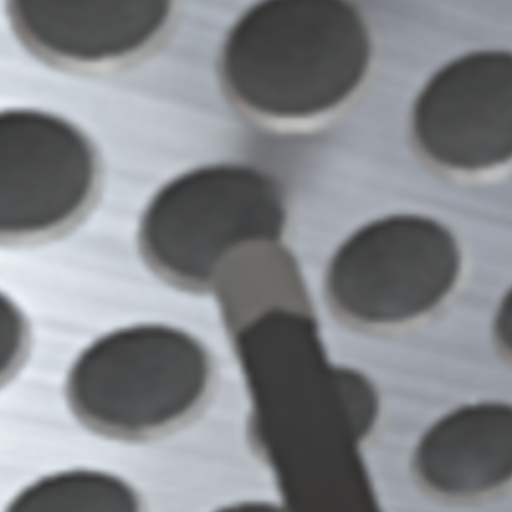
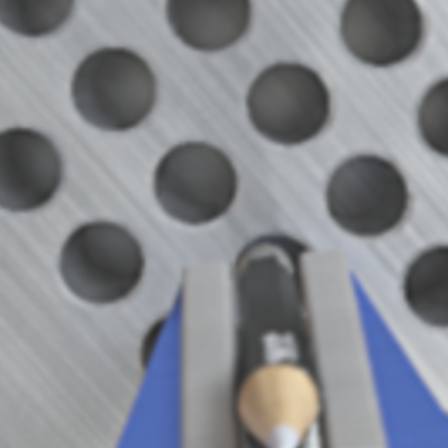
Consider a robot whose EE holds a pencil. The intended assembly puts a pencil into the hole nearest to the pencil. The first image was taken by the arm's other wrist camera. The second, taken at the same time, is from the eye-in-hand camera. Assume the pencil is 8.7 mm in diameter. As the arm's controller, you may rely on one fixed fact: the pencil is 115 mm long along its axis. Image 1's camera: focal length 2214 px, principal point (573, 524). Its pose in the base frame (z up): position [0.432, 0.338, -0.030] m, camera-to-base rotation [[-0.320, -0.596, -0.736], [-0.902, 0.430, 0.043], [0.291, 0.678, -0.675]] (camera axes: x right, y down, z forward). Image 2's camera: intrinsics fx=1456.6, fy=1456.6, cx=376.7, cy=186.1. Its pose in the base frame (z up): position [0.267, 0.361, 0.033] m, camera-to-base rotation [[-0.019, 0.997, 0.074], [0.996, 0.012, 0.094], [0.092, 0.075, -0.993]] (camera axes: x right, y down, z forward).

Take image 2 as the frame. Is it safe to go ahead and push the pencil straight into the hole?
Yes. It's lined up and straight, so slide it straight in.

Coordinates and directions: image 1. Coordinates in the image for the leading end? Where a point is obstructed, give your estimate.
(253, 269)

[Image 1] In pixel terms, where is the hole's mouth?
(218, 230)

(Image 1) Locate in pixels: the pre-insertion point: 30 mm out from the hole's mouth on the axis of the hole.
(279, 428)

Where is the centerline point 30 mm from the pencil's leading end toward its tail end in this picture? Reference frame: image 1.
(320, 474)

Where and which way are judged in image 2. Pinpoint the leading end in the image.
(264, 270)

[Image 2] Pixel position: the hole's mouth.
(275, 275)

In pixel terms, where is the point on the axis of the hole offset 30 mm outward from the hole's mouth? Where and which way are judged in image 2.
(279, 304)

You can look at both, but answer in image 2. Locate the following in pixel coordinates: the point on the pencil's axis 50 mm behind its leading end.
(270, 322)

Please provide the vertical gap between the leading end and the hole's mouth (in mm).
5.9 mm

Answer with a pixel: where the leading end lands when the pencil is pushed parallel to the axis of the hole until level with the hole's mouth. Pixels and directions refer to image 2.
(264, 265)

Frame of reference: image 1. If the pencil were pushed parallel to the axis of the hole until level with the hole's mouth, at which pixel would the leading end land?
(241, 233)
